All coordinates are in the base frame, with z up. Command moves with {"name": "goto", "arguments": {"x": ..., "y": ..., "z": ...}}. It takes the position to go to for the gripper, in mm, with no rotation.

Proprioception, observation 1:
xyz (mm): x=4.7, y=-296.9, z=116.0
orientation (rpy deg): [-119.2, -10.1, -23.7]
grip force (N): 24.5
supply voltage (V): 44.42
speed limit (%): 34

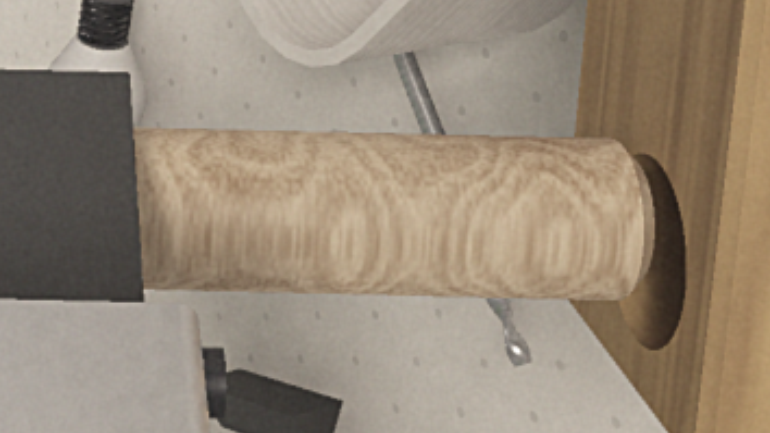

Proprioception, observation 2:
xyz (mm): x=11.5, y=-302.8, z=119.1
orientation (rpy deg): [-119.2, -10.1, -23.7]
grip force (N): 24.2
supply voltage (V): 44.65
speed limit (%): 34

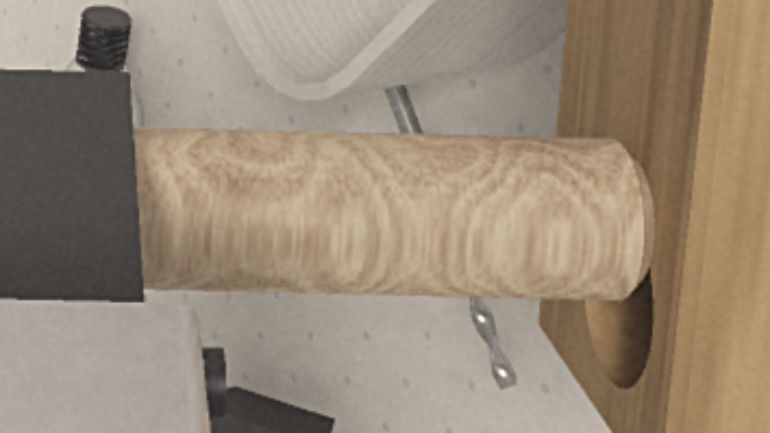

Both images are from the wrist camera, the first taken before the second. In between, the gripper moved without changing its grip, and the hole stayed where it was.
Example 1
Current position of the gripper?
x=11.5, y=-302.8, z=119.1
